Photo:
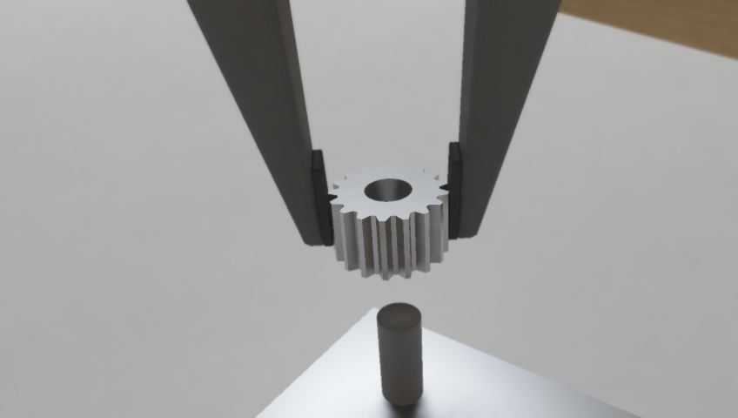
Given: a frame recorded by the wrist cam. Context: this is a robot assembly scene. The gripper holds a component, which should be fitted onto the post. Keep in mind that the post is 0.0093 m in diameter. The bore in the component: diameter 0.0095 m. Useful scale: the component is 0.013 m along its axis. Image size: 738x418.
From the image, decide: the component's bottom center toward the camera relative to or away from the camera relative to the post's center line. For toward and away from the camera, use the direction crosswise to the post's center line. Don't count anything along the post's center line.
away

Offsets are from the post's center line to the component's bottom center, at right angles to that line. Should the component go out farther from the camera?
No

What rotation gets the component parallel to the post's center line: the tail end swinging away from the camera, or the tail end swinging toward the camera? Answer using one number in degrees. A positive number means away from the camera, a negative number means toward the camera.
0

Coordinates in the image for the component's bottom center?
(391, 246)

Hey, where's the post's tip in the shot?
(398, 316)

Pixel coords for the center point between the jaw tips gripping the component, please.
(390, 233)

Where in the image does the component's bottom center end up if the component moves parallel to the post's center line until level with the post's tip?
(393, 293)

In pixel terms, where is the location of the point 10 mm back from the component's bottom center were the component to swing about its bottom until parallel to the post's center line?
(388, 204)
